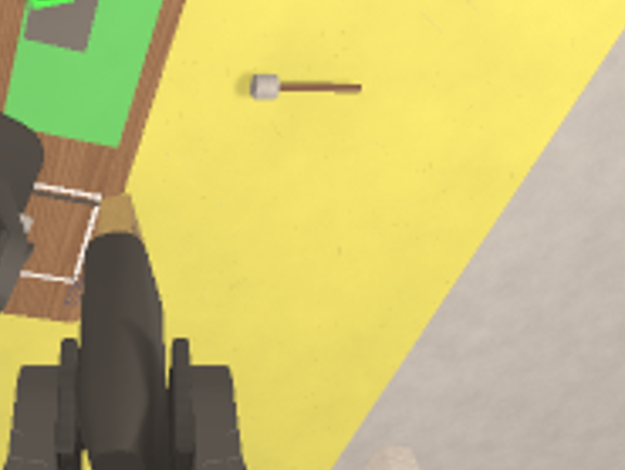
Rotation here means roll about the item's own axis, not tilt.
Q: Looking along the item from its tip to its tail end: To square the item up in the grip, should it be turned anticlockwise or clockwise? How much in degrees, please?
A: 14 degrees anticlockwise
